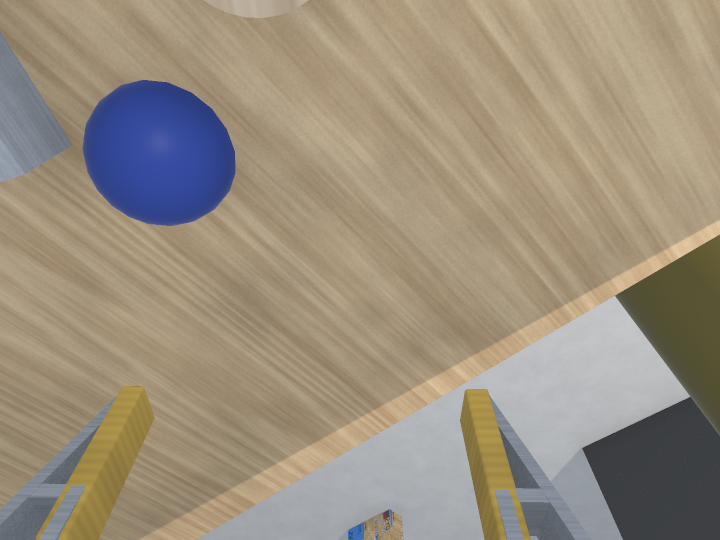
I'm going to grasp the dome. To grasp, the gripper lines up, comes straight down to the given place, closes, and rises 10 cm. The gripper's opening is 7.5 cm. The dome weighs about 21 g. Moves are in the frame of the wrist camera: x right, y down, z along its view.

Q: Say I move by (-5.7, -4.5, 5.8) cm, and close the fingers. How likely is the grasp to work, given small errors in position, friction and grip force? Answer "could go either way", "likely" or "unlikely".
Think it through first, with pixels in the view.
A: Open fingertips: (61, 232) and (269, 234)
Their height above the table: 1.6 cm
Way in: clear.
The fingers overlap it by 0.1 cm from their tips.
They only catch its edge, so the first finger pushes it aside.
Answer: unlikely
